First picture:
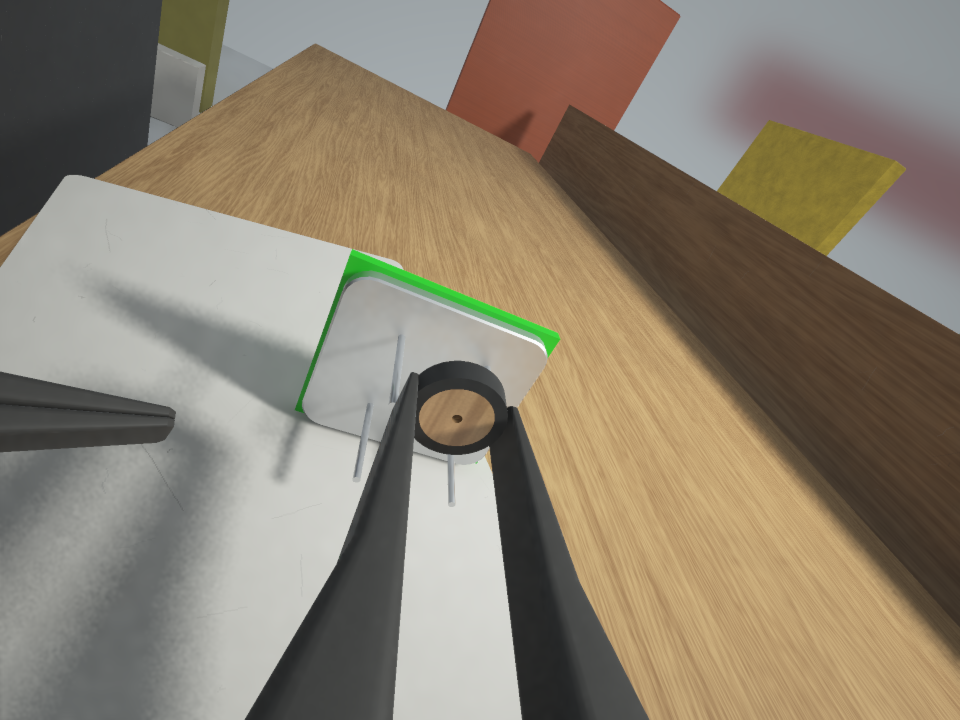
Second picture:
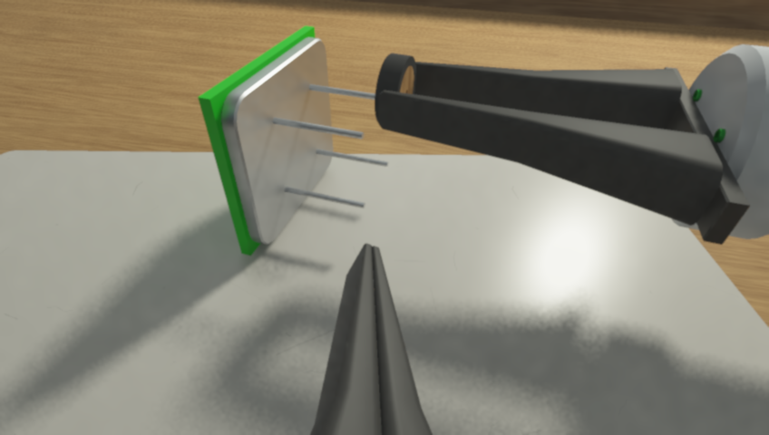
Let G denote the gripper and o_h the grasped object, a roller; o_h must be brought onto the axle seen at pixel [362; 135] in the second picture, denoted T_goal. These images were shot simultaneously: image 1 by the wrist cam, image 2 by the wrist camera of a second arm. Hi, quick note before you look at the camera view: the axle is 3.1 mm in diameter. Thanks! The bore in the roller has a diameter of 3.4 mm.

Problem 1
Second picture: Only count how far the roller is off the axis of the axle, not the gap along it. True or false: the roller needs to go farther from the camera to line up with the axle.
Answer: False
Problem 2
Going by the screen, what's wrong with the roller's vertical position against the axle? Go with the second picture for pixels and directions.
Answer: It's high
